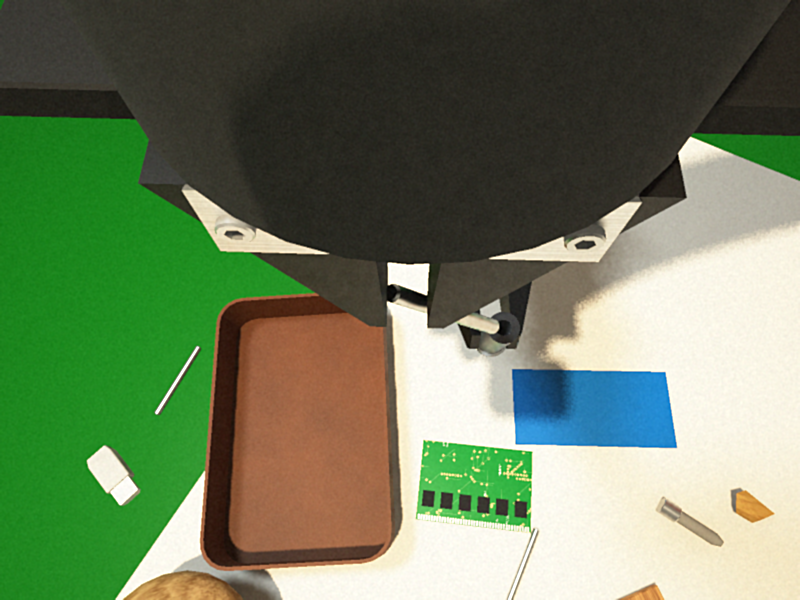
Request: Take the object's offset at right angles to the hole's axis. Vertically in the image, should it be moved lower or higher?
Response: Higher
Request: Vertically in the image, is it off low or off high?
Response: Low
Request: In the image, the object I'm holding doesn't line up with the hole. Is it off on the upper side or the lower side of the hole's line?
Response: lower
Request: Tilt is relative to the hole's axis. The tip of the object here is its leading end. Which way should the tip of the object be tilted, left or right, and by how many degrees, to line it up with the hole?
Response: Left, 33 degrees
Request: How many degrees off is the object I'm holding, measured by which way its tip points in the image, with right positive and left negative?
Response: 33°
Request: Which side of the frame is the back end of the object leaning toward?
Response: Left
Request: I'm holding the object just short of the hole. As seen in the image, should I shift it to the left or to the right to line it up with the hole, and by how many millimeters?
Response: To the right, 5.5 mm
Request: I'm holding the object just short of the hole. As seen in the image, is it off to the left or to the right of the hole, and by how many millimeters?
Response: To the left, 5.5 mm
